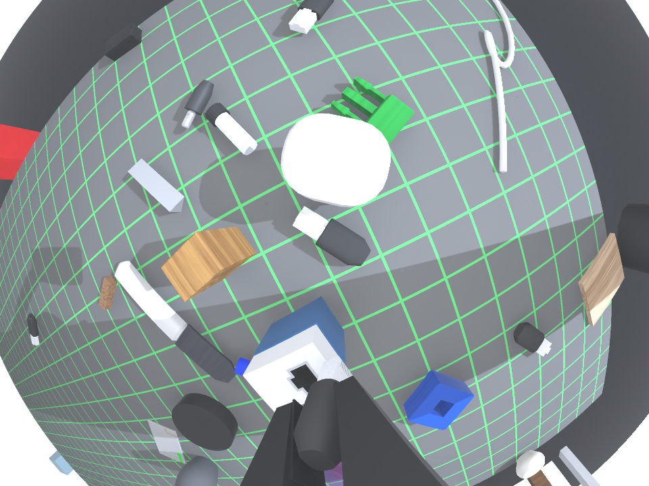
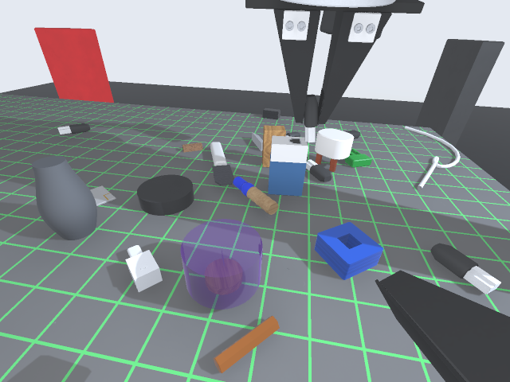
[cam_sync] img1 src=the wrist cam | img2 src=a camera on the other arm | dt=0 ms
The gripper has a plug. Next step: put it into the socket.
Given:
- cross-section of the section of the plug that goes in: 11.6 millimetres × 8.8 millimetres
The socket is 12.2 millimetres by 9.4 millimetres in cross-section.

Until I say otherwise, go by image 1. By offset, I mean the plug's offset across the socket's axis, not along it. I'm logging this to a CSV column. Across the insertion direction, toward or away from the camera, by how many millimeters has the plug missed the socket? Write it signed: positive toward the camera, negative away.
7.0
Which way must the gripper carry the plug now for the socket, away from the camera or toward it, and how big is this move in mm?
Away from the camera, 7.0 mm.
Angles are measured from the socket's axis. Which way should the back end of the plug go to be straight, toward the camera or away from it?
Toward the camera, by 4.0°.
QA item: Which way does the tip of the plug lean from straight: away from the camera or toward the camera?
The tip leans 4.0° toward the camera.
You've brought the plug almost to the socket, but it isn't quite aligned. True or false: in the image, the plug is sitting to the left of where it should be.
False
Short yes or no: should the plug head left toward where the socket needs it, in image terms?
Yes
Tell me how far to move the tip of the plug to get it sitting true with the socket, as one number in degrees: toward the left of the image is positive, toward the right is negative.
7.3°
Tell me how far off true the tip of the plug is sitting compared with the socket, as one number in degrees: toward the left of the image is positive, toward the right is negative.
-7.3°
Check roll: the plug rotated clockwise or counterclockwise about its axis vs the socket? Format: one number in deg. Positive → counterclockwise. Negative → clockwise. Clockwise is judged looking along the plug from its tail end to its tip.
0.0
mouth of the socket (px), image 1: (306,378)
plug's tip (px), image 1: (339,369)
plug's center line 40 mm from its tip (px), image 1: (317,457)
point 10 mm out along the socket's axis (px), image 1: (303,394)
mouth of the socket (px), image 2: (296,141)
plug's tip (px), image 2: (310,140)
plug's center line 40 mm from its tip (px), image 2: (310,97)
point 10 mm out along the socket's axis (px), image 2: (297,131)
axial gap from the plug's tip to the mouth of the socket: 2.0 mm
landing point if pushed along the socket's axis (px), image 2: (310,142)
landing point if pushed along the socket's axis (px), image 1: (339,367)
